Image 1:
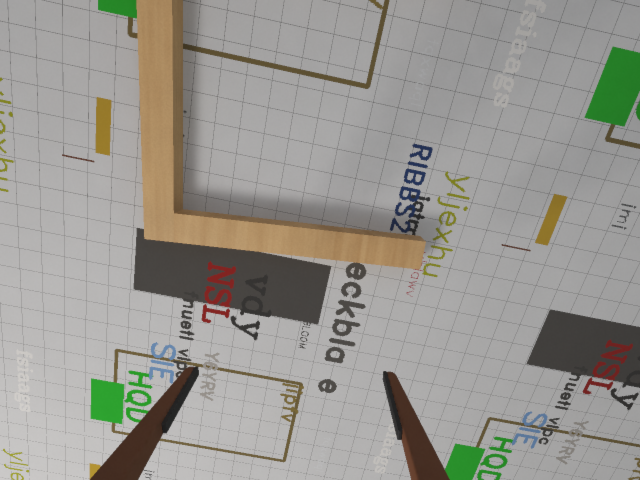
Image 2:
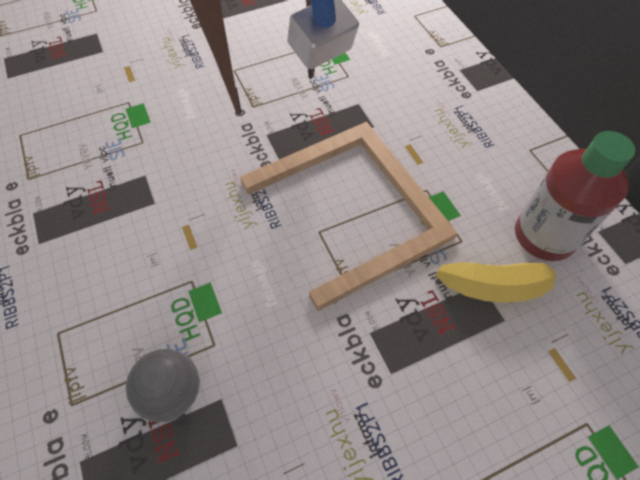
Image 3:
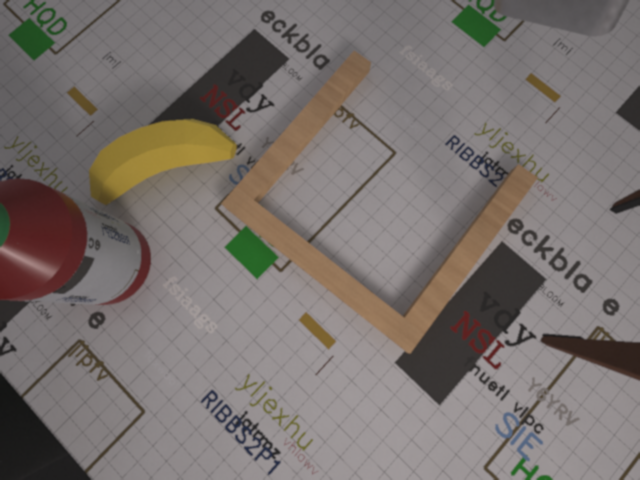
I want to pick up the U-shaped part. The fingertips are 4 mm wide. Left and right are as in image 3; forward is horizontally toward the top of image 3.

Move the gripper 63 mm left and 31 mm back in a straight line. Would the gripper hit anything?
No
